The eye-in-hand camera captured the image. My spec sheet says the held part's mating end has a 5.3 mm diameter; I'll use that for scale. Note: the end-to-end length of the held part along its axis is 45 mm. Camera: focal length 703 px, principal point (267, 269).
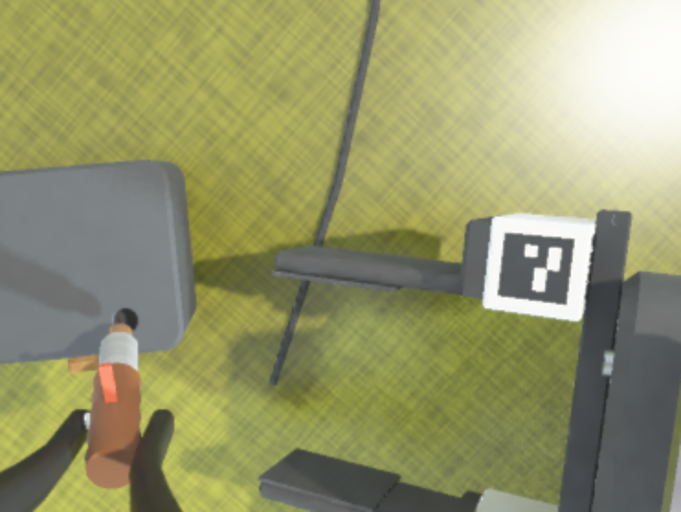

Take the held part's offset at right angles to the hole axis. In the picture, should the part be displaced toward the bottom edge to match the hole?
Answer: No
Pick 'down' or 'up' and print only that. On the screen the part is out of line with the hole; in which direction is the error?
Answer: down
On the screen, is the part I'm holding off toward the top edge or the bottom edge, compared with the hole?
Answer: bottom
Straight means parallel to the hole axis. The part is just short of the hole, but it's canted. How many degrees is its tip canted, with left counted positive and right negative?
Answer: +9.1°
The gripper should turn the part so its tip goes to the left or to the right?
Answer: So the tip goes to the right.
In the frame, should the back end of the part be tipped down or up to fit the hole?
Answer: up
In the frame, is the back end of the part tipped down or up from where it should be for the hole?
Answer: down
